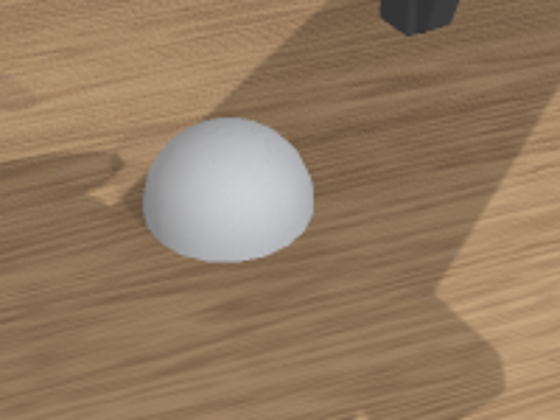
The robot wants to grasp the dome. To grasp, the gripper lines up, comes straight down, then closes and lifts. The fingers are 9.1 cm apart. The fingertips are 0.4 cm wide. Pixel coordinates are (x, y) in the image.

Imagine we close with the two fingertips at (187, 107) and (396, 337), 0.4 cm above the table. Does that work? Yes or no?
Yes
